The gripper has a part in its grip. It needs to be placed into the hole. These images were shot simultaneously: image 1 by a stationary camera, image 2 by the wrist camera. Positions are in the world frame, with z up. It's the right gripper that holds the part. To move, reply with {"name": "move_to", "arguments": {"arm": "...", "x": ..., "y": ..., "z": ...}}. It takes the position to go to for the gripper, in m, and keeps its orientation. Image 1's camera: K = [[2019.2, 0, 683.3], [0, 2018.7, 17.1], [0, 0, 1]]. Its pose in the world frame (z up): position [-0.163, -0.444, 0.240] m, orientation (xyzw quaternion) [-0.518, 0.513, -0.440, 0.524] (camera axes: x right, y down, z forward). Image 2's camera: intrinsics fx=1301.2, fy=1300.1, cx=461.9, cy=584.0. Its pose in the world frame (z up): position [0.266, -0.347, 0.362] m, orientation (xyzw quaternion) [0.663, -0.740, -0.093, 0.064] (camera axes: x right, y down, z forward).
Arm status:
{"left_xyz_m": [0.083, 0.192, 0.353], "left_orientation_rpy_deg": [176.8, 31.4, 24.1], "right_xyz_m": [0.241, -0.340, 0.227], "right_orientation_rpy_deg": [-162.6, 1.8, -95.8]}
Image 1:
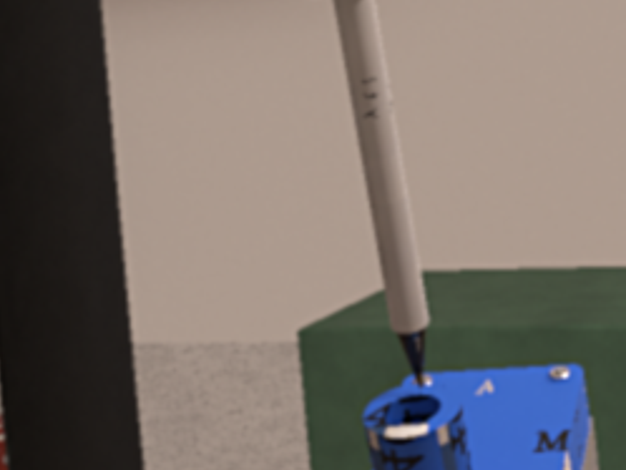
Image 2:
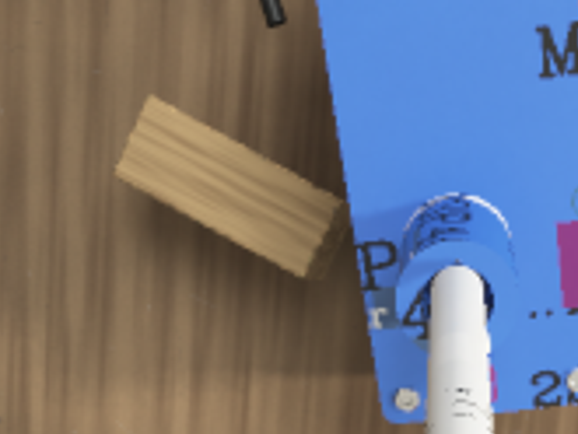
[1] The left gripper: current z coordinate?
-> 0.353 m
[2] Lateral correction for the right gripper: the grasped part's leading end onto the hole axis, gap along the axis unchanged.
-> {"name": "move_to", "arguments": {"arm": "right", "x": 0.234, "y": -0.339, "z": 0.225}}
